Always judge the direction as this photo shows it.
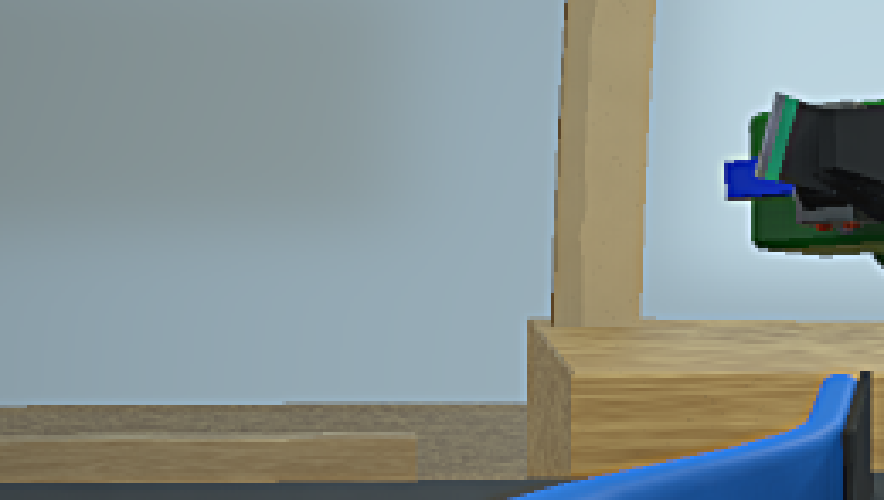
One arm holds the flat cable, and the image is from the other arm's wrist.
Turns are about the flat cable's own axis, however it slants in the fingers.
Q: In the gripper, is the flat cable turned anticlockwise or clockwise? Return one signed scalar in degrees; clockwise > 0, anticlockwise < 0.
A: 18
